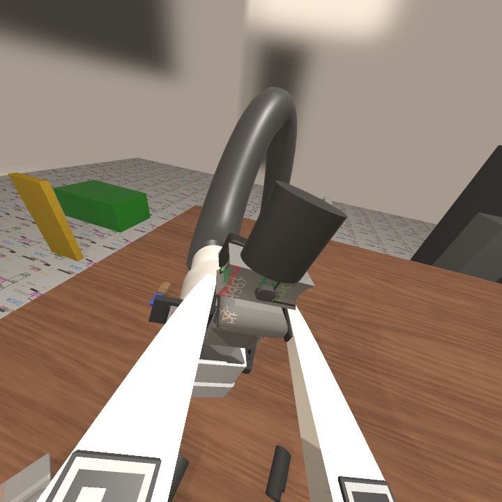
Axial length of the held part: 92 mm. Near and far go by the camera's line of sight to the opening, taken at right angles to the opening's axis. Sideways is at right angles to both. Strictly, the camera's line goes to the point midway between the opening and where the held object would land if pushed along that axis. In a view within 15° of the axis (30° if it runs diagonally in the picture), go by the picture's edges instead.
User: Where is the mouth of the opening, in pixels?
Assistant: [221, 352]

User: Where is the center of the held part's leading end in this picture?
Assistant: [227, 337]

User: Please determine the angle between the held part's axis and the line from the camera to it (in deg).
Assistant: 37

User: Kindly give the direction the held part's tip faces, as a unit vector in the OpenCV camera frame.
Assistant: [-0.40, 0.78, 0.48]

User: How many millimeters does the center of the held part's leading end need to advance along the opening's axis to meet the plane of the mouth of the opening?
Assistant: 18.2 mm

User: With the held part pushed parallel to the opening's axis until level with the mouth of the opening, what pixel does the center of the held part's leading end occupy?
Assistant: [218, 352]

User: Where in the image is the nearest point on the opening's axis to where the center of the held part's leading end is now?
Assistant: [231, 336]

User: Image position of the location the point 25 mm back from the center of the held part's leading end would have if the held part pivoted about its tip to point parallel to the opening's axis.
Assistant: [243, 311]

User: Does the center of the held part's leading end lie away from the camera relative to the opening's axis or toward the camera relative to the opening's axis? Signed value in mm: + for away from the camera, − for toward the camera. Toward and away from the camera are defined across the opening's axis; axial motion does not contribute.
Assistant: -1.6

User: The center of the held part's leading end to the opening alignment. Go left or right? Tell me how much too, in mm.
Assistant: 1.9 mm right

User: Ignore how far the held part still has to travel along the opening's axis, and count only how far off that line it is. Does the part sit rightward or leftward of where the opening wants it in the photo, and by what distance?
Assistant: Leftward, 1.9 mm

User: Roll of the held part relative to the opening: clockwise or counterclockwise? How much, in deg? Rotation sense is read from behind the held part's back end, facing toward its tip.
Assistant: 1 degree counterclockwise

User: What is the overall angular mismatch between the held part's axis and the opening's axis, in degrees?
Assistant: 0
